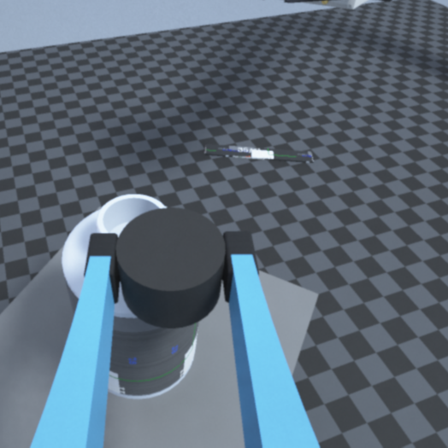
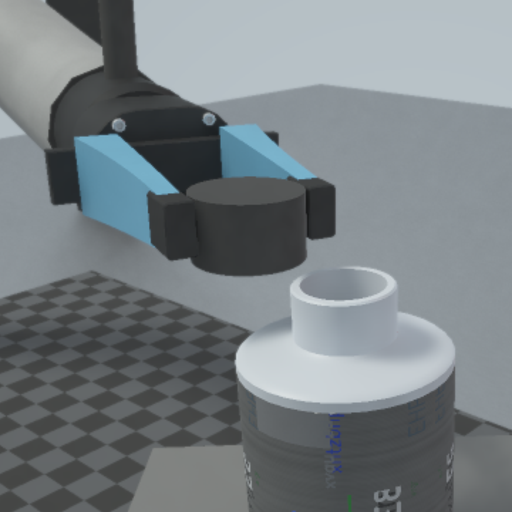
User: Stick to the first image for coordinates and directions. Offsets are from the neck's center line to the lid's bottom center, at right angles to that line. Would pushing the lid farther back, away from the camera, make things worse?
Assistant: No

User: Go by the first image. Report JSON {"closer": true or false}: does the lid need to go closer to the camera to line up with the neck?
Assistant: {"closer": false}

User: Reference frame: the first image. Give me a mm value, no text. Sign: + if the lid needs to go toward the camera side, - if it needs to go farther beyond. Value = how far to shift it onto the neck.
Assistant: -34.8

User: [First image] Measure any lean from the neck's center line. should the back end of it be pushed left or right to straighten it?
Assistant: right

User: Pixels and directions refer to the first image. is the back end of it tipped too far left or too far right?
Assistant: left

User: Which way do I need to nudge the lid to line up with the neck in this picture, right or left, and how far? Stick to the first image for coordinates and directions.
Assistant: Left, 14.6 mm

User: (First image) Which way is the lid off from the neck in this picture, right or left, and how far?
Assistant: Right, 14.6 mm
